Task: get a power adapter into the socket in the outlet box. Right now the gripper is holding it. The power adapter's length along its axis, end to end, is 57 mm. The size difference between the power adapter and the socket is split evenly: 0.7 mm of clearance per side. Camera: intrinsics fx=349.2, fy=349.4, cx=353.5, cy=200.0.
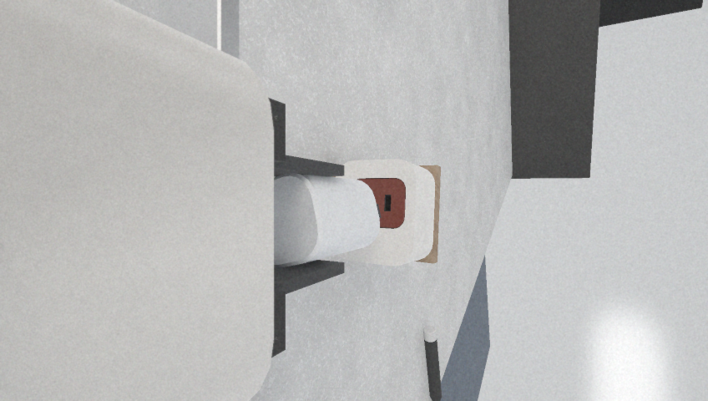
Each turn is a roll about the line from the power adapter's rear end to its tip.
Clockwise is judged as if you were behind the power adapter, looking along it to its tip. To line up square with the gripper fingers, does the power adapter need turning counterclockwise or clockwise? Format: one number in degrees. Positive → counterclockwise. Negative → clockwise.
-14
